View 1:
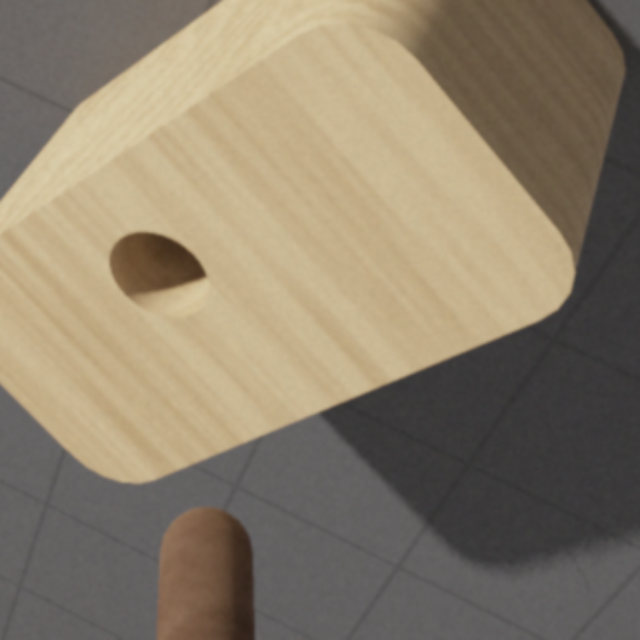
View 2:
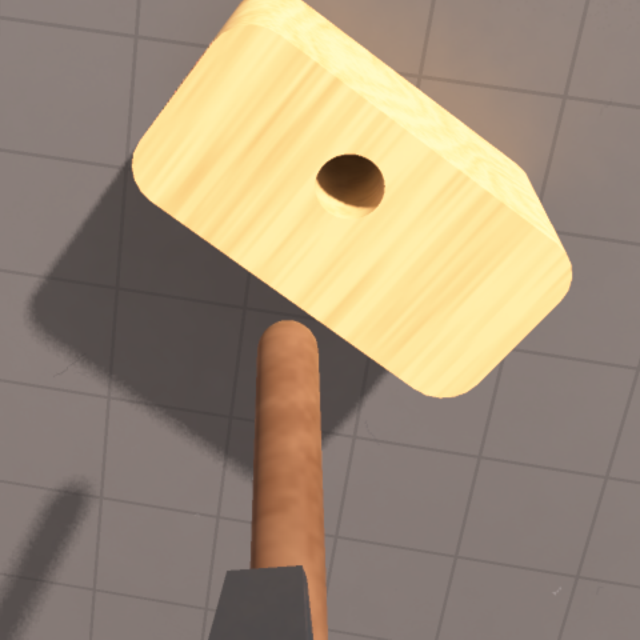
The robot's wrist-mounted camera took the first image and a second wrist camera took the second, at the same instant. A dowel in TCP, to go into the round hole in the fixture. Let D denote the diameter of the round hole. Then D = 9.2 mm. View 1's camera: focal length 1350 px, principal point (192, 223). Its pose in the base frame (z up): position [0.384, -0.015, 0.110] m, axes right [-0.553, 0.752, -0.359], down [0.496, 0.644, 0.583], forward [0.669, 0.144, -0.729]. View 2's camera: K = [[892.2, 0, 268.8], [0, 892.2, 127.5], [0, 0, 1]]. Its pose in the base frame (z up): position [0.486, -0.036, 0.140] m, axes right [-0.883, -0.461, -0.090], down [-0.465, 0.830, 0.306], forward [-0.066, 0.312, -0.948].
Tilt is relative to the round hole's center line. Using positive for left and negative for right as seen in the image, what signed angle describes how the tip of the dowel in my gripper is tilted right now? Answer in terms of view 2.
5°

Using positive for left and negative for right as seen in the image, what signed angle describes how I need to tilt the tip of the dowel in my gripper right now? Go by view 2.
-5°

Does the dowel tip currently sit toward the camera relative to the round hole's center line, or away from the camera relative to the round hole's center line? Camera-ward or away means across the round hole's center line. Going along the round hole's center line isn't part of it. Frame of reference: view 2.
away

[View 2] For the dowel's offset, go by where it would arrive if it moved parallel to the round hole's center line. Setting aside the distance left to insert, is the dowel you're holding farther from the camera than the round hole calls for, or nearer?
Farther

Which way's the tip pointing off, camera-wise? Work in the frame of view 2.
Toward the camera.

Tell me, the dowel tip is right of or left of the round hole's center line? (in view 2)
left

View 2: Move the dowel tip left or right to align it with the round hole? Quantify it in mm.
right, 6.3 mm

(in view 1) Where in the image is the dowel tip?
(206, 518)

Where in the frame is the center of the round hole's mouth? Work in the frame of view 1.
(158, 275)

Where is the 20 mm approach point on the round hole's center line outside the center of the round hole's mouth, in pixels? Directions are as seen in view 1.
(57, 439)

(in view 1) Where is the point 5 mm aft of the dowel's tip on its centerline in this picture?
(206, 570)

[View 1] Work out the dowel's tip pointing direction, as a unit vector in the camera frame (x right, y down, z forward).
[0.02, -0.61, 0.79]

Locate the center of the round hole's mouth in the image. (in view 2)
(349, 186)

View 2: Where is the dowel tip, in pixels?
(287, 327)

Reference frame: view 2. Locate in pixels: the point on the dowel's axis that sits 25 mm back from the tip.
(287, 531)

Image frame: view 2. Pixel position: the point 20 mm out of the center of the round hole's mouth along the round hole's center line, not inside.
(348, 253)

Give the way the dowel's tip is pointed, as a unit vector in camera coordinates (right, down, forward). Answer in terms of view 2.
[0.02, -0.61, 0.79]

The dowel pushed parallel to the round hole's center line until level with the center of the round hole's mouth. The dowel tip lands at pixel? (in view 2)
(296, 265)

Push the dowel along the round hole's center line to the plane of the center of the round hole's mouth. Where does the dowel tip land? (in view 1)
(272, 379)

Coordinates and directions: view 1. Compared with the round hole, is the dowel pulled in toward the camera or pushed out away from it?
Pushed out

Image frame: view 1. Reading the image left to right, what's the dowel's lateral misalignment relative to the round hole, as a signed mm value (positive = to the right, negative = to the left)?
+12.9 mm

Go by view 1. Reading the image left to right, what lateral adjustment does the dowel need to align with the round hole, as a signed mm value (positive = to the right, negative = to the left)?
-12.9 mm

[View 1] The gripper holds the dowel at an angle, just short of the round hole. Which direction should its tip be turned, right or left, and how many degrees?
Right, 19 degrees

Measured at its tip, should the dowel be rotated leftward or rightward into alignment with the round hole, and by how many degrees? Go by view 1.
Rightward, 19°
